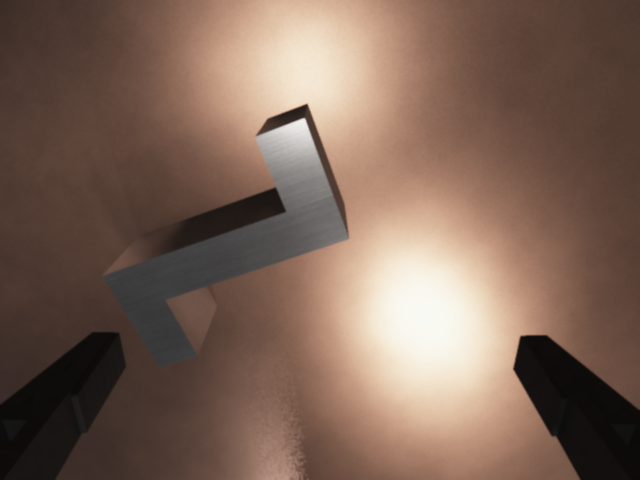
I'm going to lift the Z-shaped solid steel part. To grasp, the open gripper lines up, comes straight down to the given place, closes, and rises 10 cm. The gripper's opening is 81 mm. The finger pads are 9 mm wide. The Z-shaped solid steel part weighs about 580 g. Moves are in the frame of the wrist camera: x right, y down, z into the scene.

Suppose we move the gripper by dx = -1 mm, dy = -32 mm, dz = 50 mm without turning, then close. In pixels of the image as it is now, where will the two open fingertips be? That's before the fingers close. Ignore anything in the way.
(188, 211) and (446, 212)

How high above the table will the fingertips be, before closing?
37 mm

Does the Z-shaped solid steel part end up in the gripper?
No

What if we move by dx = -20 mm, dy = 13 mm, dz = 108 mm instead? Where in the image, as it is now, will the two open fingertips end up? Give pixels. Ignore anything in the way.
(181, 320) and (365, 321)

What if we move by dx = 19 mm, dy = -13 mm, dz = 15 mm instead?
(230, 281) and (570, 283)
